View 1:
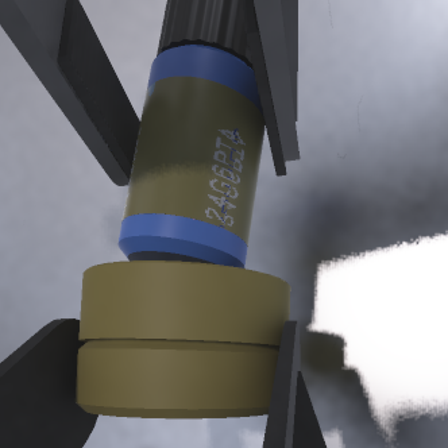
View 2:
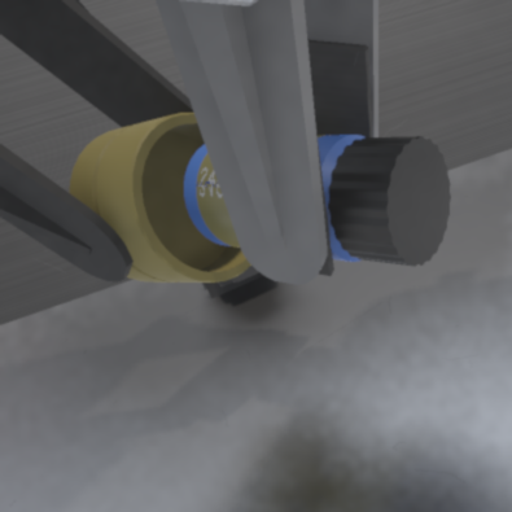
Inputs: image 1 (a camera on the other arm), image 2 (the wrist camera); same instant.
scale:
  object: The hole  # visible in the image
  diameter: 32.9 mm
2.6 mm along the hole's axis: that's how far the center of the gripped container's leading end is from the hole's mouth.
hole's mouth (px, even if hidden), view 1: (192, 282)
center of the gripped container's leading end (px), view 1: (181, 268)
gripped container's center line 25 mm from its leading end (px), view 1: (201, 147)
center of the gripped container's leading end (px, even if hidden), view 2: (224, 193)
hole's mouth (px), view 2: (211, 199)
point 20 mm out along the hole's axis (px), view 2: (276, 192)
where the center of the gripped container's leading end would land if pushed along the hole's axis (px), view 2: (216, 194)
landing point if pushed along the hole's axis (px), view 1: (181, 281)
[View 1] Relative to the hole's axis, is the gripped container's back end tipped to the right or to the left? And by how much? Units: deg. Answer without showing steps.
6 deg right
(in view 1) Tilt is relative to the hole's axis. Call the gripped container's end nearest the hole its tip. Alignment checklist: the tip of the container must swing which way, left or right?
right
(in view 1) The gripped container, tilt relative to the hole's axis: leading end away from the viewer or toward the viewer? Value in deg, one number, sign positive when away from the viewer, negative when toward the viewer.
-3
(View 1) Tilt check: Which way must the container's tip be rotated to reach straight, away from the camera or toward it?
The tip must be rotated 3° away from the camera.
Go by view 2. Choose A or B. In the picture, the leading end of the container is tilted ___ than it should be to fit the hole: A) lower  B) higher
B
